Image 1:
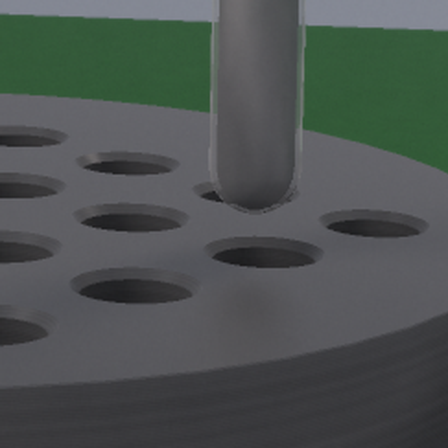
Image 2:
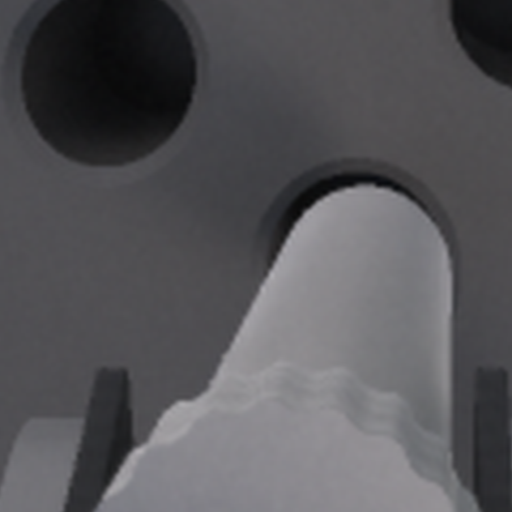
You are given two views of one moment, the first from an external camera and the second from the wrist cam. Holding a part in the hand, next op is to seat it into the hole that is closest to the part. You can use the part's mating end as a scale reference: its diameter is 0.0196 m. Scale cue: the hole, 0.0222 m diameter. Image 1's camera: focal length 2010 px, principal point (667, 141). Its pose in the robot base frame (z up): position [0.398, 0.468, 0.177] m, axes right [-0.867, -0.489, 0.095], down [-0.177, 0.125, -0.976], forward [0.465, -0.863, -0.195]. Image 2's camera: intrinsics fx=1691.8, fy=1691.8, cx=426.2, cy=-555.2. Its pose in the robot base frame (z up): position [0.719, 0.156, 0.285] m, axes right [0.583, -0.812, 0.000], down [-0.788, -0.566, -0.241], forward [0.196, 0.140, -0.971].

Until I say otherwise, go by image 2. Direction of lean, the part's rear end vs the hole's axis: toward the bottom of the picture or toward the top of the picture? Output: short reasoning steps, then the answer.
Tip at (368, 263)
50 mm back along its center line: (342, 370)
If it were straight, that would be at (350, 390)
The difference has a component of 19.8 px toward the top of the picture
At about 12.27 px/mm, that's 19.8 / 12.27 = 1.6 mm
Its rear end leans asin(1.6 / 50) = 2° that way, so its tip points toward the bottom of the picture
Answer: Up

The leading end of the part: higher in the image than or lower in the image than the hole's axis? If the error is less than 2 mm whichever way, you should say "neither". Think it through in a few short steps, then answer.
Tip at (368, 263), hole at (355, 271)
Gap along the axis ≈ 8.4 mm
Pushed straight in, it lands at (371, 247)
Its miss has a component of 24.0 px toward the top of the picture
Scale that way ≈ 8.82 px/mm
Offset = 24.0 / 8.82 = 2.7 mm
Answer: Higher

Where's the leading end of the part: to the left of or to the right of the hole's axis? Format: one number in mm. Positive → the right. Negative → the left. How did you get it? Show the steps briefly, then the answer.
Tip at (368, 263), hole at (355, 271)
Gap along the axis ≈ 8.4 mm
Pushed straight in, it lands at (371, 247)
Its miss has a component of 15.7 px to the right
Scale that way ≈ 8.12 px/mm
Offset = 15.7 / 8.12 = 1.9 mm
Answer: 1.9

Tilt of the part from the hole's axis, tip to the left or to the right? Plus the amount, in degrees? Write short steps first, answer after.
Tip at (368, 263)
50 mm back along its center line: (342, 370)
If it were straight, that would be at (350, 390)
The difference has a component of 8.5 px to the left
At about 11.12 px/mm, that's 8.5 / 11.12 = 0.8 mm
Its rear end leans asin(0.8 / 50) = 1° that way, so its tip points to the right
Answer: Right, 1 degree
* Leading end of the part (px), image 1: (254, 211)
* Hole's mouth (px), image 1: (264, 251)
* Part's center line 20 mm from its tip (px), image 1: (256, 122)
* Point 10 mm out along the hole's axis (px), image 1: (266, 207)
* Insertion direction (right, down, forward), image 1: [-0.09, 0.98, 0.20]
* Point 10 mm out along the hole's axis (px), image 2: (351, 291)
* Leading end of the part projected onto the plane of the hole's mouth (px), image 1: (252, 248)
